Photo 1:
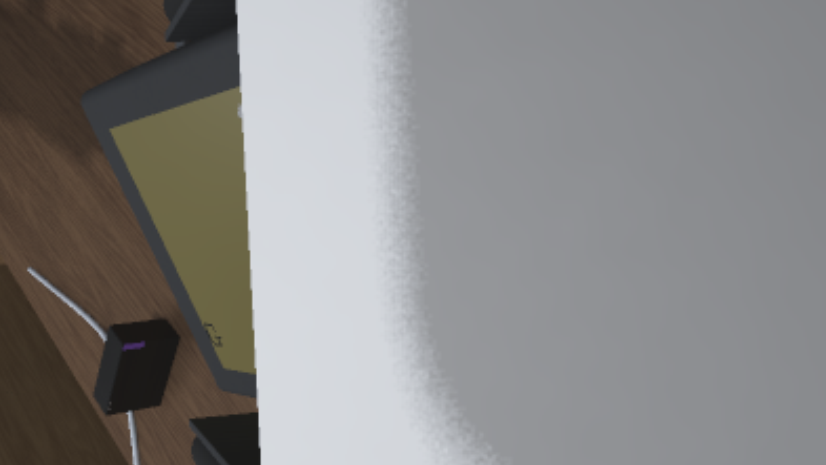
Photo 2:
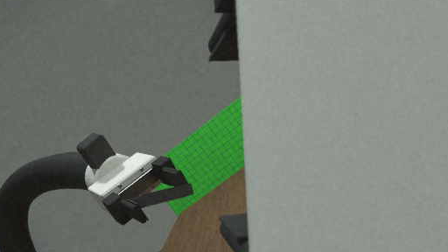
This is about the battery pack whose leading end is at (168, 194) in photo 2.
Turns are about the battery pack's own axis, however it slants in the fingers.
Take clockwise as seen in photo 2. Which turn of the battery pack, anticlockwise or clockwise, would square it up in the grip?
anticlockwise
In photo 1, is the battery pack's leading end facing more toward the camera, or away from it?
away
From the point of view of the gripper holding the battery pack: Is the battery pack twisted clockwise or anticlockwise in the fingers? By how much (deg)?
anticlockwise, 25°
